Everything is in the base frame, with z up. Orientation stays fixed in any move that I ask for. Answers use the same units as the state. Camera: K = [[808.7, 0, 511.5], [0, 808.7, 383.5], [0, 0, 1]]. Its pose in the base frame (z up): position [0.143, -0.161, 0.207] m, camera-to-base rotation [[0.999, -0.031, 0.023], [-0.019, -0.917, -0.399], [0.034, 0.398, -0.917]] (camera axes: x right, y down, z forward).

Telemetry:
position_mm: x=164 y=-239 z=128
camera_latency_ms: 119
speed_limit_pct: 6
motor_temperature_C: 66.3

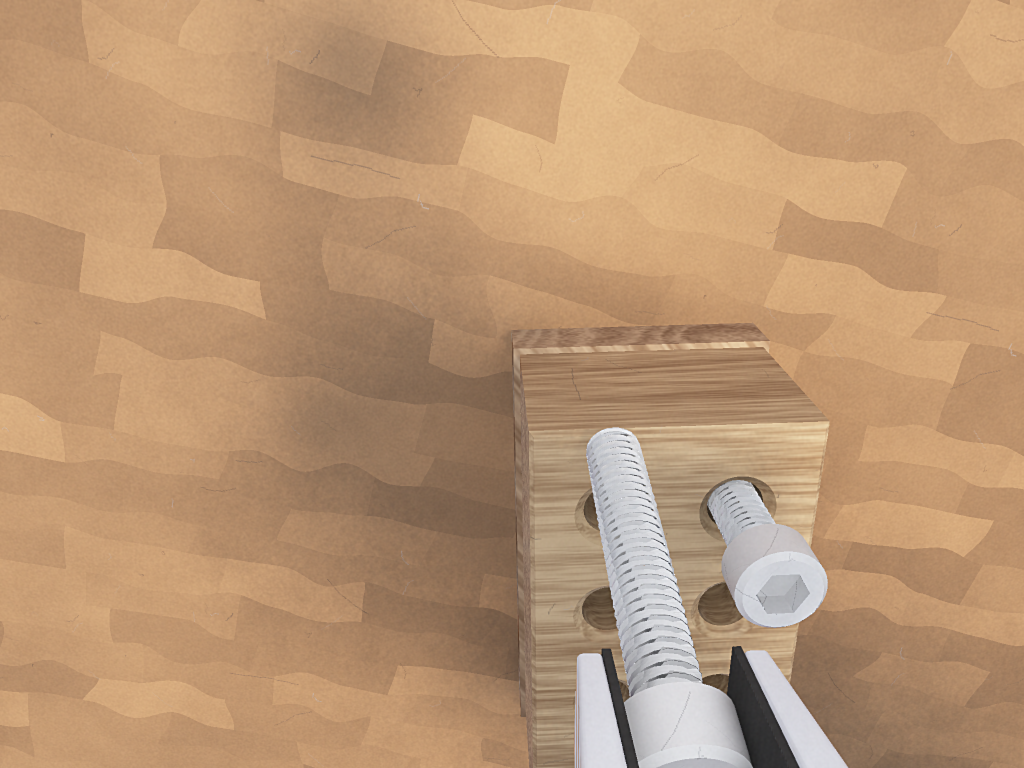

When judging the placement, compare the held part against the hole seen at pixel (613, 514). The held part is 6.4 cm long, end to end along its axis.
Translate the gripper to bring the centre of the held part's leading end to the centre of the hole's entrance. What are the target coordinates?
x=165 y=-255 z=125
